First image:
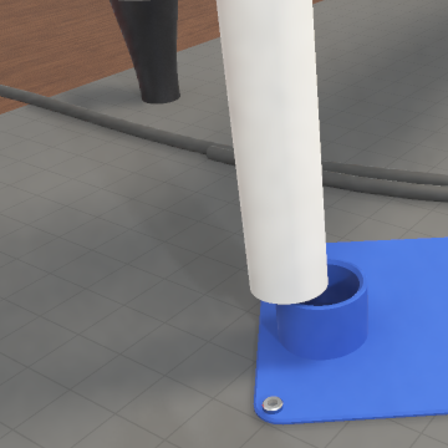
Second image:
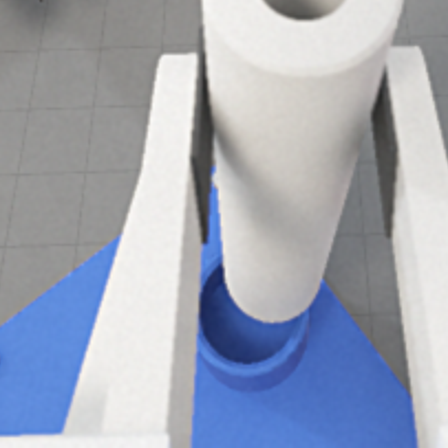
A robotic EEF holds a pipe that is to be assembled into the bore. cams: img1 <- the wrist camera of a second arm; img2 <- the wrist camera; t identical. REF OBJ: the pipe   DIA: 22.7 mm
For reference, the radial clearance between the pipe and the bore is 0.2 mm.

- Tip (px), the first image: (289, 284)
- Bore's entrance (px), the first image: (320, 281)
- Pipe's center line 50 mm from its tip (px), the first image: (274, 115)
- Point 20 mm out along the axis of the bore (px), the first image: (317, 221)
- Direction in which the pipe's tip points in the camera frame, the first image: [0.02, 0.86, 0.50]
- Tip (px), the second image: (273, 267)
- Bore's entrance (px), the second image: (248, 305)
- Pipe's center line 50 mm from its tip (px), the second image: (279, 206)
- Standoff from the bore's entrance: 1.0 mm
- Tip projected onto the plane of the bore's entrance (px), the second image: (273, 268)
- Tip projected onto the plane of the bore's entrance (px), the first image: (289, 287)
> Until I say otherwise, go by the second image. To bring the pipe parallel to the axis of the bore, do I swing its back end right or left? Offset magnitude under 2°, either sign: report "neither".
Left
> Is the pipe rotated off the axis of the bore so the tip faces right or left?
Left
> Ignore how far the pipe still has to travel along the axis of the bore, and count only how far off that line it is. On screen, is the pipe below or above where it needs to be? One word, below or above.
above
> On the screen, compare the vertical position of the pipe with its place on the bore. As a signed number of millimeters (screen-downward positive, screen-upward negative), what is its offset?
-7.7 mm
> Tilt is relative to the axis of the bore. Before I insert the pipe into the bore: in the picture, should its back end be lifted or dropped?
Lifted
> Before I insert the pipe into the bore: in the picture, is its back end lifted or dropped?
Dropped
